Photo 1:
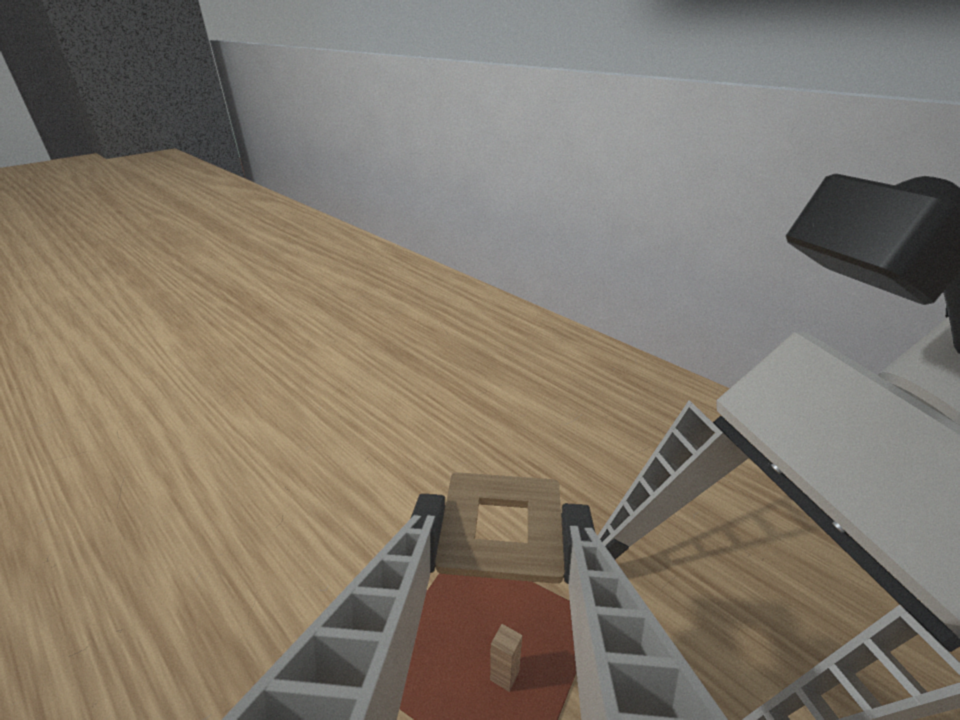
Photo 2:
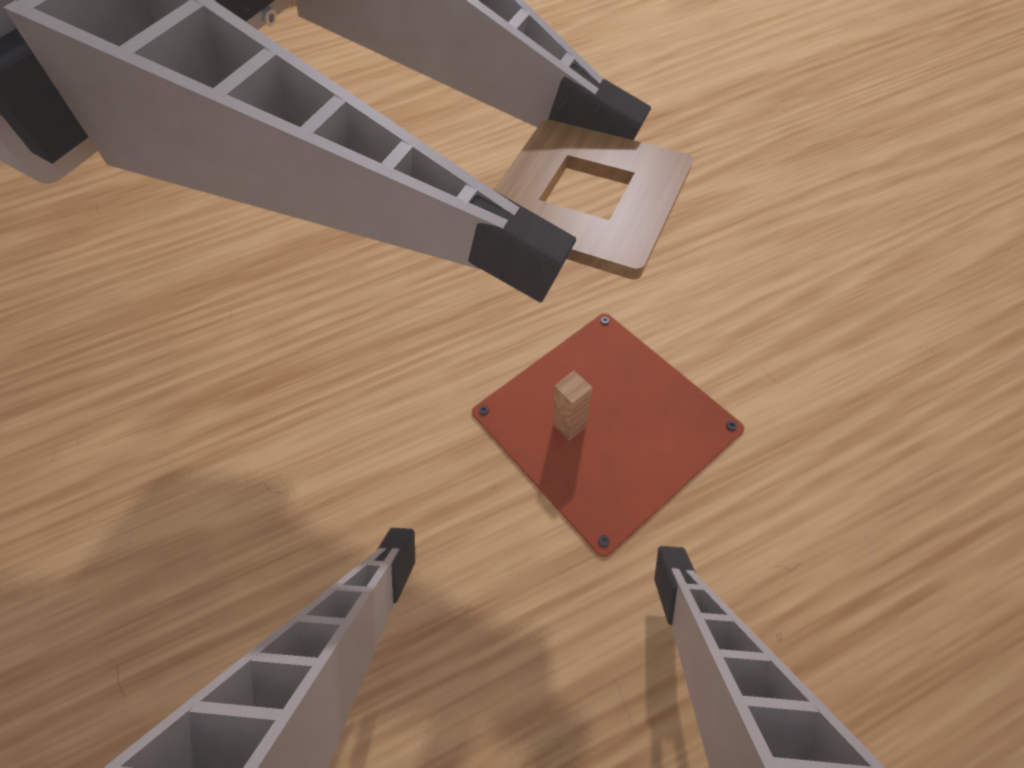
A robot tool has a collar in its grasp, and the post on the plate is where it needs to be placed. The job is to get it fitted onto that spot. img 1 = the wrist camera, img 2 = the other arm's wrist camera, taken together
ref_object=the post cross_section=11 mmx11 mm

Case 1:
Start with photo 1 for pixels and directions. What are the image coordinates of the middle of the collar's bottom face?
(501, 526)
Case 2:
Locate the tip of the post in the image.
(506, 639)
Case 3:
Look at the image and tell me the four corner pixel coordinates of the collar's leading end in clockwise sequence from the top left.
(451, 478), (558, 486), (563, 584), (435, 573)
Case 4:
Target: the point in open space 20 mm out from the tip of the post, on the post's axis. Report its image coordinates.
(507, 617)
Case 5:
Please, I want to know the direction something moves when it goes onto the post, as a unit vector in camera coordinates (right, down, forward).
[0.00, 0.82, 0.57]
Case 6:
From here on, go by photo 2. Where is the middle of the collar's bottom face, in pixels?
(586, 199)
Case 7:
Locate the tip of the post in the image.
(573, 386)
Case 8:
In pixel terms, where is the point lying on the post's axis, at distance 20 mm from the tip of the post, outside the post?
(575, 358)
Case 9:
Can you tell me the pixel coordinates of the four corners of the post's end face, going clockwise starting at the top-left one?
(554, 385), (573, 370), (592, 387), (572, 402)
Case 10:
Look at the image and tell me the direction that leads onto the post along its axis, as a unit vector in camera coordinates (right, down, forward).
[0.06, 0.49, 0.87]
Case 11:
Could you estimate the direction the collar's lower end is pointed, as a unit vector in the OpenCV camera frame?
[0.05, 0.47, 0.88]
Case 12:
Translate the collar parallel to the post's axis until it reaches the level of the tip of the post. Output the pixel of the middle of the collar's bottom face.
(571, 376)
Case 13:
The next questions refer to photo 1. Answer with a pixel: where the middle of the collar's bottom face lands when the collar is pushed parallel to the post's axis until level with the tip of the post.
(497, 644)
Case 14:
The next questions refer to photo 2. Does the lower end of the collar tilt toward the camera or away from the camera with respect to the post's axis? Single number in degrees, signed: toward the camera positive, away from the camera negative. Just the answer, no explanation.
-1
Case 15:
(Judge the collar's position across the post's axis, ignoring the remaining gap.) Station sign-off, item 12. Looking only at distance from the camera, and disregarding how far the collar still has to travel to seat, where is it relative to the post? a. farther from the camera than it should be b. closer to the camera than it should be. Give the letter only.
a
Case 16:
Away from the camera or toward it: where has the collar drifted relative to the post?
Away from it
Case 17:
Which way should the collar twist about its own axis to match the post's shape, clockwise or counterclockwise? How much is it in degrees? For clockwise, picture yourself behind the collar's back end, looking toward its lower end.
25 degrees clockwise
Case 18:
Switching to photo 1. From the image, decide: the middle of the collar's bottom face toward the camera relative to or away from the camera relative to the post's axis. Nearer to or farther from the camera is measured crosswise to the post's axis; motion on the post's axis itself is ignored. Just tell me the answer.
toward
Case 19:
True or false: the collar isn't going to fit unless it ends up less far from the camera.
False
